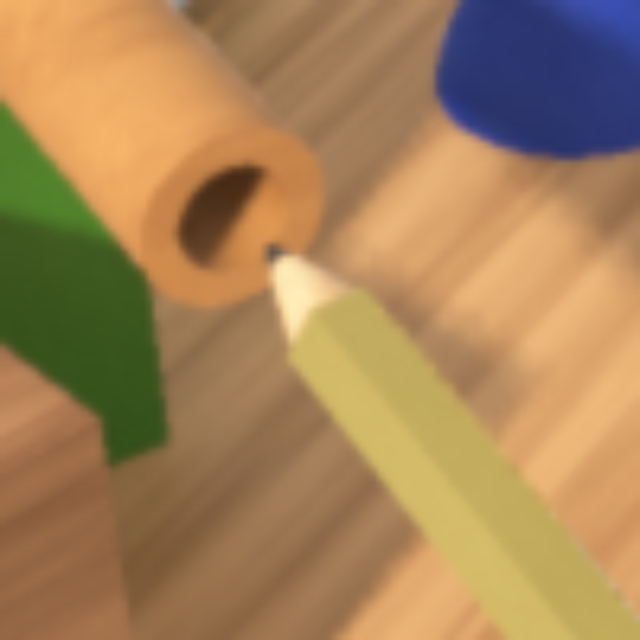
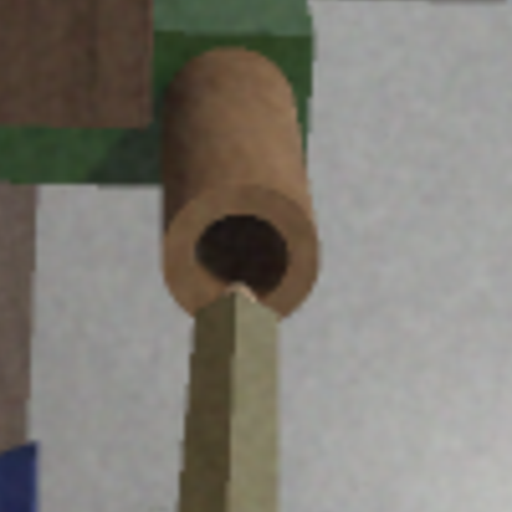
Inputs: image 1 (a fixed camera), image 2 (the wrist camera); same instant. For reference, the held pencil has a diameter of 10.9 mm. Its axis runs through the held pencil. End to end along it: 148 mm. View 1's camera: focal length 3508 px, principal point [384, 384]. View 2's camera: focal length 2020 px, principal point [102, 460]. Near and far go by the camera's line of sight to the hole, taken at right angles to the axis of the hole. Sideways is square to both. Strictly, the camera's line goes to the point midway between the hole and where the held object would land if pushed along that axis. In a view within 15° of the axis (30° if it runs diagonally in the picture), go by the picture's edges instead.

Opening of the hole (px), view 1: [233, 218]
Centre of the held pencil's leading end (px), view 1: [269, 247]
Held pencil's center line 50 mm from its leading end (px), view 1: [527, 570]
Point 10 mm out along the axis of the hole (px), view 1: [280, 272]
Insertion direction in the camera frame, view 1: [-0.47, -0.53, 0.71]
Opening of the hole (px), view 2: [240, 259]
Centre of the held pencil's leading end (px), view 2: [237, 284]
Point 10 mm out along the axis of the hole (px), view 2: [243, 291]
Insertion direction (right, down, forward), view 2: [0.03, -0.47, 0.88]
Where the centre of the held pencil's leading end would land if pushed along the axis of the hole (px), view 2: [236, 267]
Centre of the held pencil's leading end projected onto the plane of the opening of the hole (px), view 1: [243, 219]

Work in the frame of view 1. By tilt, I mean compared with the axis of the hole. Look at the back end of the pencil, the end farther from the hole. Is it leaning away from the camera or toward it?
Away

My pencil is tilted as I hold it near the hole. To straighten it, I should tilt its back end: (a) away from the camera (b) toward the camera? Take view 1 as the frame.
b

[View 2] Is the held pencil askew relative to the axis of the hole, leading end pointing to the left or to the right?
Right

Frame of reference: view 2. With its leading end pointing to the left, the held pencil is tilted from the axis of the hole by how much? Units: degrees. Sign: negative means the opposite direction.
-2.5
